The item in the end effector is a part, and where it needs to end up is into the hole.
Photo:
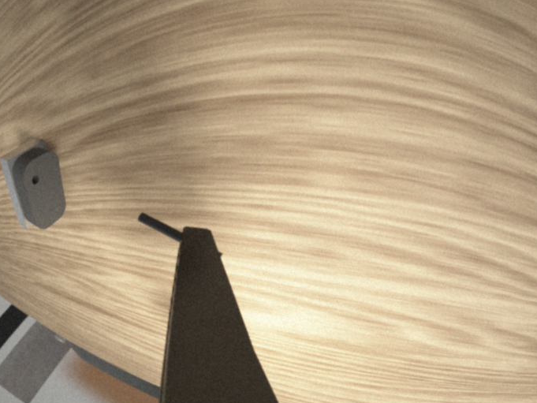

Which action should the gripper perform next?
Tilt the part's back end 2 degrees up in the image and 3 degrees closer to the camera, pivoting on its tip. Move the part 5.2 mm down in the image and 10.2 mm farther from the camera. Then slide it straight in.
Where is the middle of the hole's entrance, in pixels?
(35, 179)
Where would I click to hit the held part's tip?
(140, 216)
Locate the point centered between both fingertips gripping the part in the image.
(193, 238)
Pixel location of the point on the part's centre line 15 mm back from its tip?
(170, 232)
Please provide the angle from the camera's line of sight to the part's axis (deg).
66 degrees
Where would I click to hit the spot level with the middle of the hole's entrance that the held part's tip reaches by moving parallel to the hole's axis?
(28, 166)
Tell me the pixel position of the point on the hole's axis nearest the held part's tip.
(144, 231)
